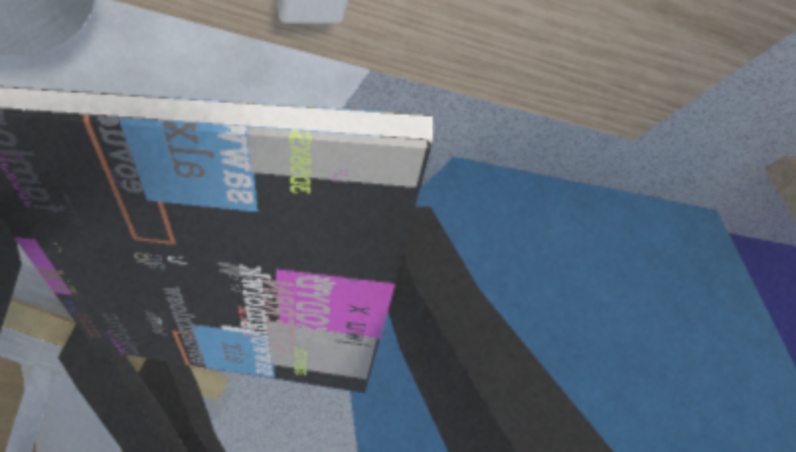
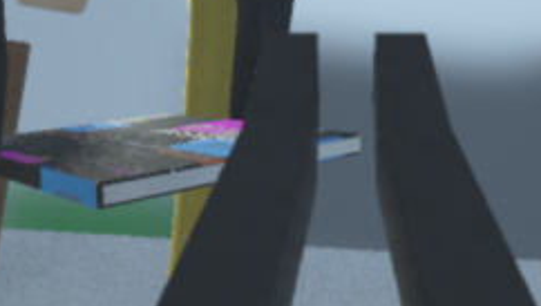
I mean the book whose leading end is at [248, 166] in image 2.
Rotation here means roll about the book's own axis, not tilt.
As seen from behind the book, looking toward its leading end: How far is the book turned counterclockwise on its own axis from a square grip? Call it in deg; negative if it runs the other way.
-12
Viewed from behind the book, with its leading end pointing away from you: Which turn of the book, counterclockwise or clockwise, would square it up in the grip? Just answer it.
Counterclockwise
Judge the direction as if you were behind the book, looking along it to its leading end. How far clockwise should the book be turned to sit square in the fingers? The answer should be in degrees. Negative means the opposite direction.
-12
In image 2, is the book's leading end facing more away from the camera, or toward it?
Toward
